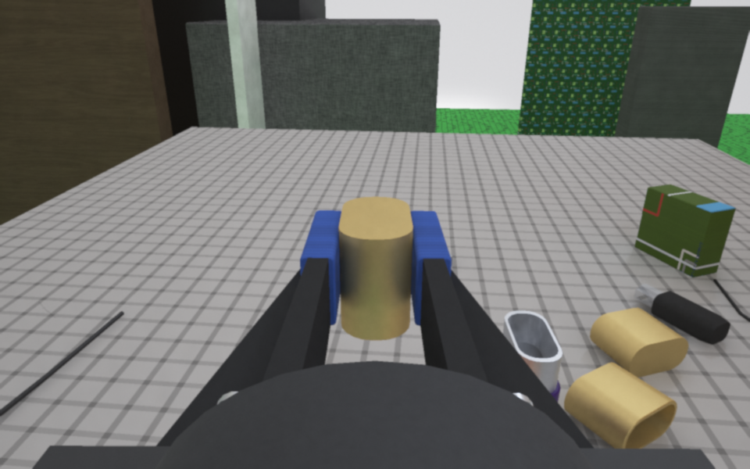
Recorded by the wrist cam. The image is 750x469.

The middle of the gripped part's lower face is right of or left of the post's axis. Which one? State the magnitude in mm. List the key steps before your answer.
Lower end at (375, 308), post at (532, 334)
Gap along the axis ≈ 24.1 mm
Pushed straight on, it lands at (375, 369)
Its miss has a component of 153.0 px left
Scale that way ≈ 2.87 px/mm
Offset = 153.0 / 2.87 = 53.3 mm
Answer: left, 53.3 mm

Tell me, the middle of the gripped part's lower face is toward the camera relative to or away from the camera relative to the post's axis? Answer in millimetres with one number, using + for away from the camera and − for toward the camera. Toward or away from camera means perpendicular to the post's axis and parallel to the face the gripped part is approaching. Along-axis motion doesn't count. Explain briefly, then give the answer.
Lower end at (375, 308), post at (532, 334)
Gap along the axis ≈ 24.1 mm
Pushed straight on, it lands at (375, 369)
Its miss has a component of 53.3 px toward the camera
Scale that way ≈ 1.7 px/mm
Offset = 53.3 / 1.7 = 31.4 mm
Answer: -31.4

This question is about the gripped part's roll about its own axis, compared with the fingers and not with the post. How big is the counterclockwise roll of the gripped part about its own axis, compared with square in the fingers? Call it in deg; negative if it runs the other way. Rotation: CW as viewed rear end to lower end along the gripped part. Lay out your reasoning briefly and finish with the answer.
Across its lower end, its midline runs from (342, 308) to (408, 308)
Square in the fingers, that would run from (342, 308) to (408, 308)
So it's rolled about 0°
Answer: 0

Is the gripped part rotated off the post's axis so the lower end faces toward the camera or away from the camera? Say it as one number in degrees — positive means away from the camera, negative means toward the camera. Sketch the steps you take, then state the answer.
If it were straight, the gripped part would be seen about 58° from end-on
It's seen about 60° from end-on
Its rear end leans 60 - 58 = 2° away from the camera, so its lower end points toward the camera
Answer: -2
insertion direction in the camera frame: [0.00, 0.91, 0.40]
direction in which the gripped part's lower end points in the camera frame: [0.00, 0.93, 0.37]
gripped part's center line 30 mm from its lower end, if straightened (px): (375, 220)
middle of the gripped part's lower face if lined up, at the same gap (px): (540, 277)
